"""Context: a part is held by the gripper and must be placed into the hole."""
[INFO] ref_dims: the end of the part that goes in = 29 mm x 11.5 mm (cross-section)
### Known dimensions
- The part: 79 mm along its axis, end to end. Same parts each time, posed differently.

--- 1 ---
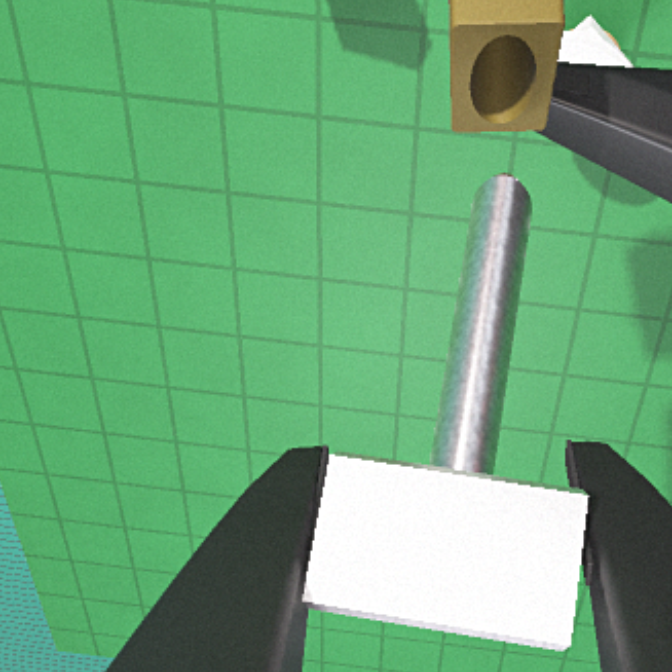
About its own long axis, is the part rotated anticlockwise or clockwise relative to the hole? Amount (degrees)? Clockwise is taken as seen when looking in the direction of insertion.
0 deg

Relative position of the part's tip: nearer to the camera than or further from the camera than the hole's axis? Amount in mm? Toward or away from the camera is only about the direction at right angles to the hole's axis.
Further, 7 mm

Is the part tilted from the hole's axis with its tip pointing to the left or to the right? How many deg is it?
Right, 10 deg

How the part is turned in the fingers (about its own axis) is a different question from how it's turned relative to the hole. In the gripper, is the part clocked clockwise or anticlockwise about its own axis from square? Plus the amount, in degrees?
0 deg

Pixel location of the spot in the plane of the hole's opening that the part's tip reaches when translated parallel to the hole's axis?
(498, 103)

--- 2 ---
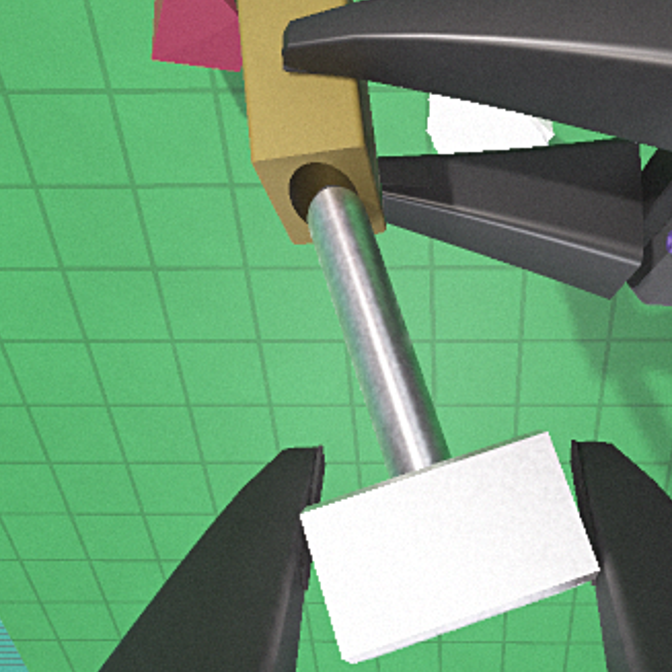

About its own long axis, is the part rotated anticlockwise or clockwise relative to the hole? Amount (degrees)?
Clockwise, 2 deg

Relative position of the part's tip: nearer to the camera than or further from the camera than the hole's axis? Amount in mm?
Further, 5 mm

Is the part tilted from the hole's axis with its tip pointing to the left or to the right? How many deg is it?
Left, 11 deg

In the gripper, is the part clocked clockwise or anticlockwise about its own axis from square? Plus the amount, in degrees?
0 deg

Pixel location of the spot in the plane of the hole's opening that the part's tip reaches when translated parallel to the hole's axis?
(335, 211)

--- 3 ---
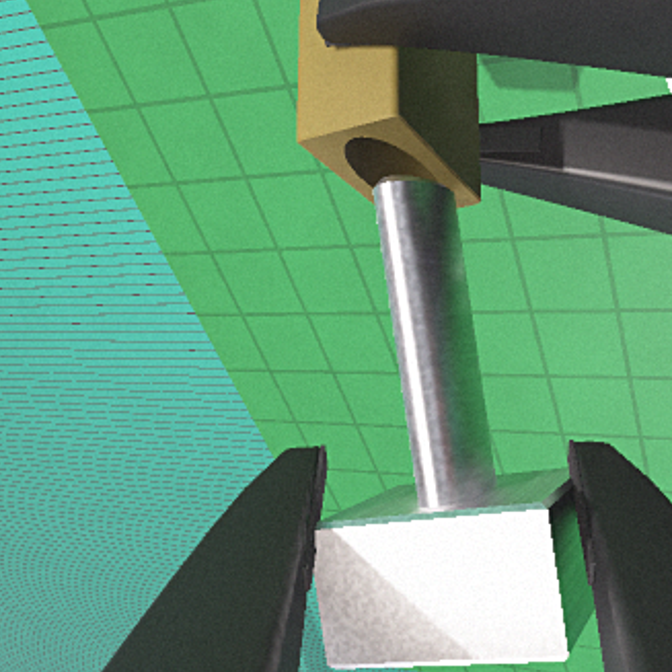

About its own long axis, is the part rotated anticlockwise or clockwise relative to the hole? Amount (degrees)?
Clockwise, 5 deg

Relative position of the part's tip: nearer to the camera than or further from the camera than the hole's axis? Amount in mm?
Nearer, 3 mm

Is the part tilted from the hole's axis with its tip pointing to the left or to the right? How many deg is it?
Left, 8 deg

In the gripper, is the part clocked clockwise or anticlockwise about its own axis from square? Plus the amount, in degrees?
Anticlockwise, 18 deg

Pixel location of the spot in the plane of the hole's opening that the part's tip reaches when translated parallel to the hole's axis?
(414, 167)

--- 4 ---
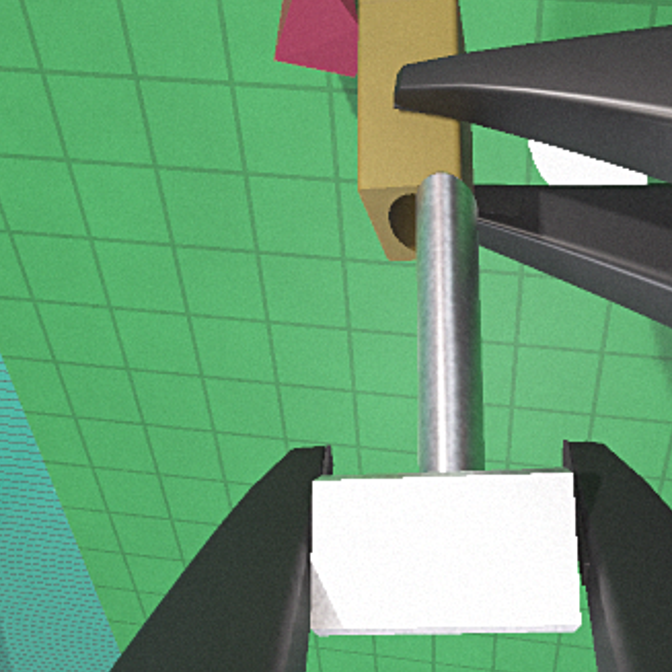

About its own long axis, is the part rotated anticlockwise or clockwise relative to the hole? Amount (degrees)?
0 deg

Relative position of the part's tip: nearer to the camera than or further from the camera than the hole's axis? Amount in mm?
Nearer, 11 mm

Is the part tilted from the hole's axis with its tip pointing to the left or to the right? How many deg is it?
0 deg

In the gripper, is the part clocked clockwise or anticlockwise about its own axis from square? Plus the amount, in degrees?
Anticlockwise, 5 deg

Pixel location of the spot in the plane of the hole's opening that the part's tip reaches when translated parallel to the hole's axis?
(447, 201)

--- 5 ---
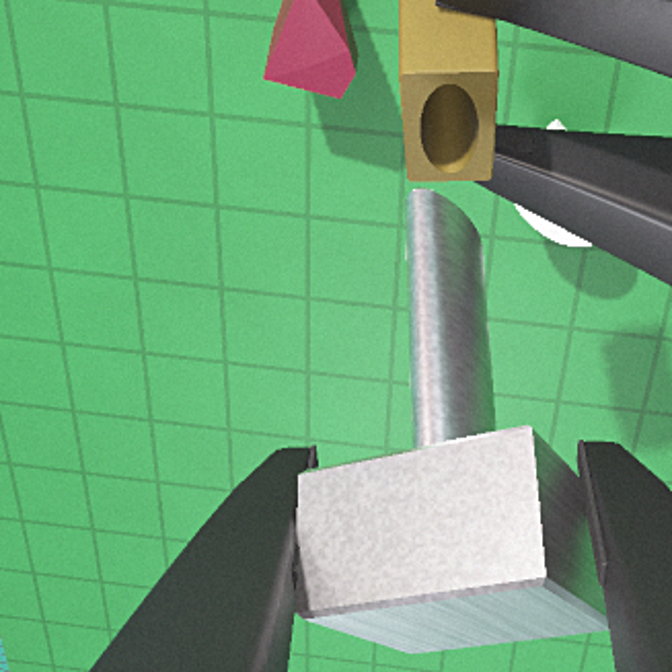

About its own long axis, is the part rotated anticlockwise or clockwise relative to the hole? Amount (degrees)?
Anticlockwise, 23 deg

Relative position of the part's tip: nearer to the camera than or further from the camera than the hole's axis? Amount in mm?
Nearer, 2 mm

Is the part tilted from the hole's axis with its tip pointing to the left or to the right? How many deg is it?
Left, 2 deg

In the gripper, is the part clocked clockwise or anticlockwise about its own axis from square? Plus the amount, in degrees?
Anticlockwise, 23 deg

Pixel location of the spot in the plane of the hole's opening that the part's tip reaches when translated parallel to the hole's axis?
(443, 126)

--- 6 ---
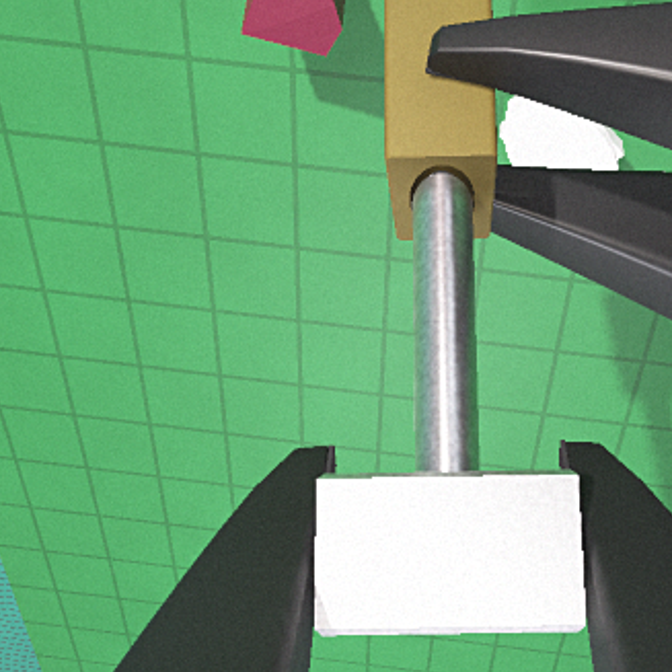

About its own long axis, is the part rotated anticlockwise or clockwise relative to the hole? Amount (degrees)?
0 deg

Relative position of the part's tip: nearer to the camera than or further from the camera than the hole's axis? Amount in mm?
0 mm

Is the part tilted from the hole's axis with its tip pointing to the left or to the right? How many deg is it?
0 deg

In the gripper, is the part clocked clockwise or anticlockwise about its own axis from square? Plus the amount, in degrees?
0 deg

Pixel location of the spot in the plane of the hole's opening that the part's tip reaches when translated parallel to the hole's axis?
(442, 202)

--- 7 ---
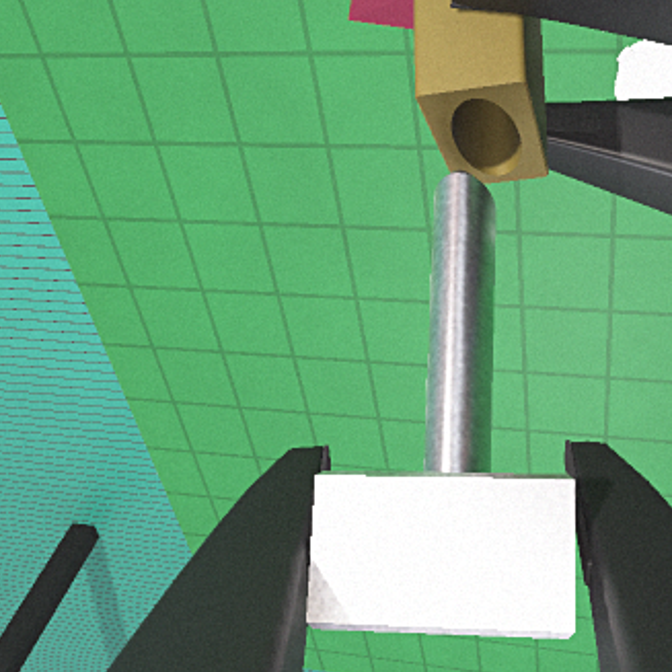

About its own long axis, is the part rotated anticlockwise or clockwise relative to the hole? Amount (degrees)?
Clockwise, 5 deg

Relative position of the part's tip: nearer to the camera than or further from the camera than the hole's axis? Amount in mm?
Further, 4 mm

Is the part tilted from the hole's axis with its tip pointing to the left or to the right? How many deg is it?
Right, 3 deg

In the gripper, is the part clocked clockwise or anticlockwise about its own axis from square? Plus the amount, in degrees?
Anticlockwise, 6 deg

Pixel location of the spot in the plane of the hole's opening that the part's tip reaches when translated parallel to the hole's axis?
(464, 150)

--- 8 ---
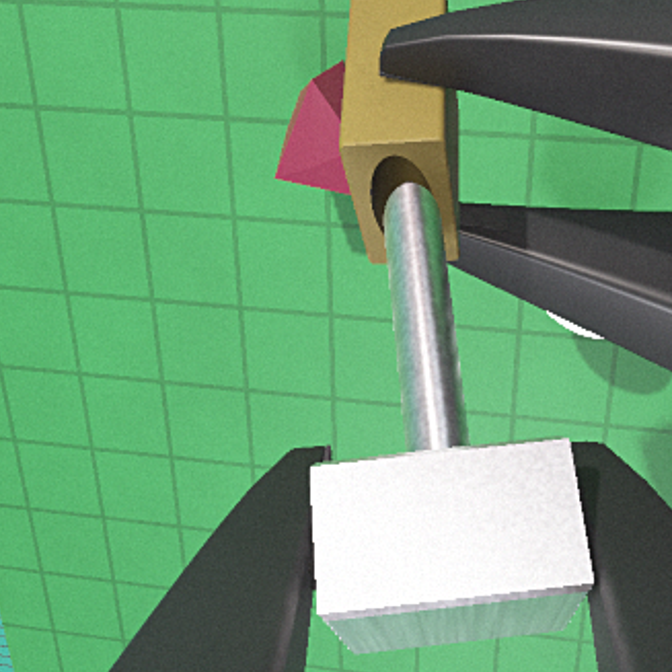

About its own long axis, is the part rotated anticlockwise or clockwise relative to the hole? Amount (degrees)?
Clockwise, 4 deg

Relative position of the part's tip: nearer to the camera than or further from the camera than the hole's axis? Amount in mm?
Further, 2 mm

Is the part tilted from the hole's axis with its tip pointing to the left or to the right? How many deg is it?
Left, 7 deg

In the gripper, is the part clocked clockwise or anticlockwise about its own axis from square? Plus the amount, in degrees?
Anticlockwise, 1 deg

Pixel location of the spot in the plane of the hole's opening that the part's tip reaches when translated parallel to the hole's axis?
(412, 213)
